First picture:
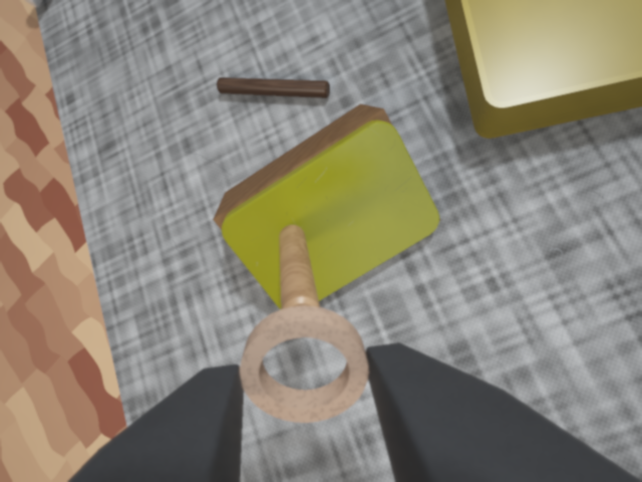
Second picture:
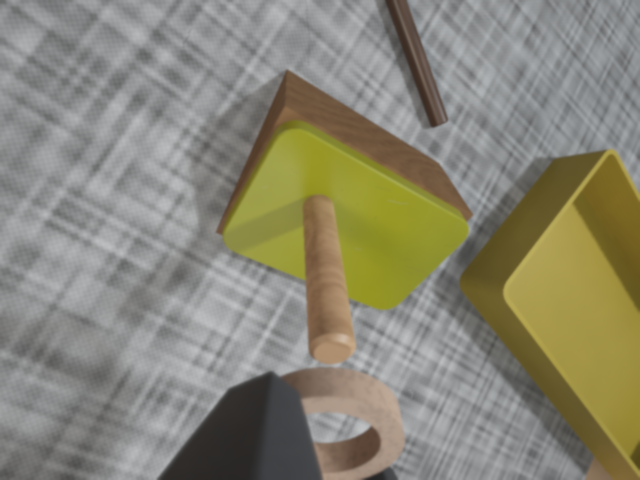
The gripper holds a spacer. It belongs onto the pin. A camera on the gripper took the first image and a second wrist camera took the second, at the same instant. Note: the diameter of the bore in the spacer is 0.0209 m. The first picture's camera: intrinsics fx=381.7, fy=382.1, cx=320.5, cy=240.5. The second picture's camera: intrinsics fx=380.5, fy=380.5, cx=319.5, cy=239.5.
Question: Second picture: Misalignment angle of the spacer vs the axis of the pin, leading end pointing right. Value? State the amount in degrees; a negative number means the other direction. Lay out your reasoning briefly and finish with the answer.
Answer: Leading end at (324, 414)
10 mm back along its center line: (325, 466)
If it were straight, that would be at (328, 468)
The difference has a component of 2.6 px left
At about 5.6 px/mm, that's 2.6 / 5.6 = 0.5 mm
Its rear end leans asin(0.5 / 10) = 3° that way, so its leading end points right
Answer: 3
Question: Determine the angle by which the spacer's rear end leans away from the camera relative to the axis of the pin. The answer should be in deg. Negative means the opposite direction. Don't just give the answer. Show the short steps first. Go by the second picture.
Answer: Leading end at (324, 414)
10 mm back along its center line: (325, 466)
If it were straight, that would be at (328, 468)
The difference has a component of 1.9 px towards the camera
At about 2.38 px/mm, that's 1.9 / 2.38 = 0.8 mm
Its rear end leans asin(0.8 / 10) = 5° that way, so its leading end points away from the camera
Answer: -5
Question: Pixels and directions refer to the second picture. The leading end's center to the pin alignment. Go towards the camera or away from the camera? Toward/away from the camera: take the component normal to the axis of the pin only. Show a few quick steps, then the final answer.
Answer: The second picture: leading end at (324, 414), pin at (332, 353)
The first picture: leading end at (304, 357), pin at (301, 316)
Let g be the gap along the axis, d the offset away from the second picture's camera, and s the offset to the right in the second picture
s ≈ -2.7 mm
In the second picture it looks 11.5 mm out along the axis: 0.81 g + 0.58 d + 0.01 s = 11.5
In the first picture it looks -0.4 mm across the axis (right is positive): 0.88 d + 0.47 s = -0.4
Solving: g = 13.5 mm, d = 1.0 mm
Answer: Towards
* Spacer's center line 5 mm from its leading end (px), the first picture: (304, 371)
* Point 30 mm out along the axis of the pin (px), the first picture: (311, 398)
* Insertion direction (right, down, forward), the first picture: [-0.11, -0.37, 0.92]
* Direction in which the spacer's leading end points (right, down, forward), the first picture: [-0.02, -0.38, 0.92]
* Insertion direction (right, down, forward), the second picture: [-0.06, -0.61, 0.79]
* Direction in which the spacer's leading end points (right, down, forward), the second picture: [-0.01, -0.55, 0.84]
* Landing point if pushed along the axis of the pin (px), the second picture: (320, 356)
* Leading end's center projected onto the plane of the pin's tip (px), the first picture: (301, 325)
